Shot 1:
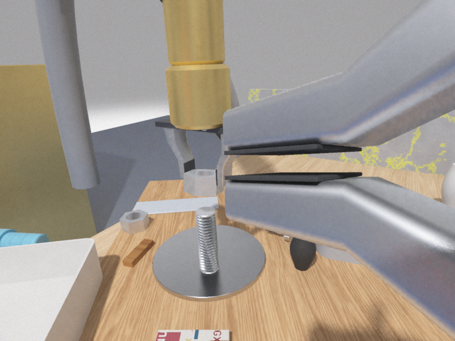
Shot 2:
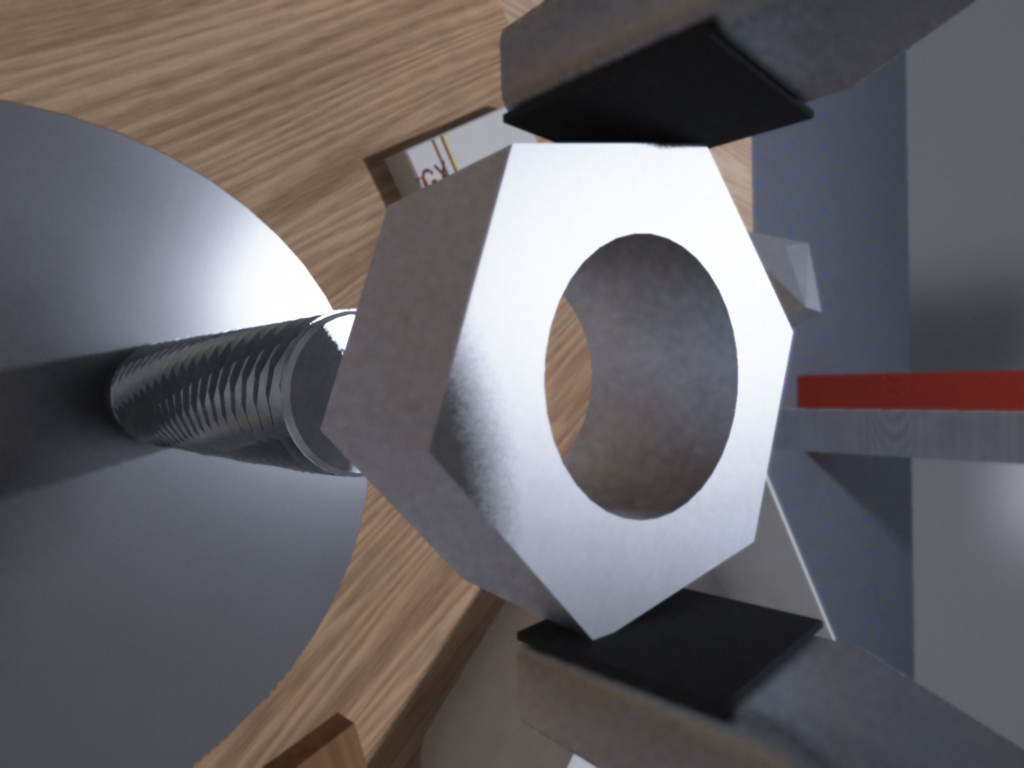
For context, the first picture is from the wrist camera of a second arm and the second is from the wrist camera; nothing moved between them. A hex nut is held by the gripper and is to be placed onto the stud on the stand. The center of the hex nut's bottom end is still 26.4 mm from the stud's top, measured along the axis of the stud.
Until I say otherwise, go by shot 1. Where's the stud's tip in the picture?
(205, 211)

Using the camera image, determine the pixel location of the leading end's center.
(204, 191)

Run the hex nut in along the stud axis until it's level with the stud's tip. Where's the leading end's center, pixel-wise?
(205, 212)

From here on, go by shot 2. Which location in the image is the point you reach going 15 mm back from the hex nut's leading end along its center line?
(608, 377)

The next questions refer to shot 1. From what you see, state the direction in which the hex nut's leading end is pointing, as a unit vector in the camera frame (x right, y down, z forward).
[-0.03, 0.98, 0.21]

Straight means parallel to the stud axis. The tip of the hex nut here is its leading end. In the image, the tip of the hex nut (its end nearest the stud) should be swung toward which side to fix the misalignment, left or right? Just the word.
right

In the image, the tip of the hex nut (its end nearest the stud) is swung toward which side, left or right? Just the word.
left

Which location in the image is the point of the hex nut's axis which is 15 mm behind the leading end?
(204, 177)

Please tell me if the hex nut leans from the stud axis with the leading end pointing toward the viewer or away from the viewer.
Toward

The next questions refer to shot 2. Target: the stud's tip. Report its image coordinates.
(365, 393)

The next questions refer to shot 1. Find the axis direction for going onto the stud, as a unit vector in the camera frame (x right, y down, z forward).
[0.04, 0.93, 0.35]

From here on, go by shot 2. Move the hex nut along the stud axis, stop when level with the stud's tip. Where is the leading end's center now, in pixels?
(376, 380)

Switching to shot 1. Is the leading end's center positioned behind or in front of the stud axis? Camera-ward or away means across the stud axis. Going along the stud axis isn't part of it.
In front

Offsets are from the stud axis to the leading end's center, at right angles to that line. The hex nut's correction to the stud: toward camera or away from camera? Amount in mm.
Away from camera, 2.6 mm.

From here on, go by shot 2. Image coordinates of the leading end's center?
(512, 376)
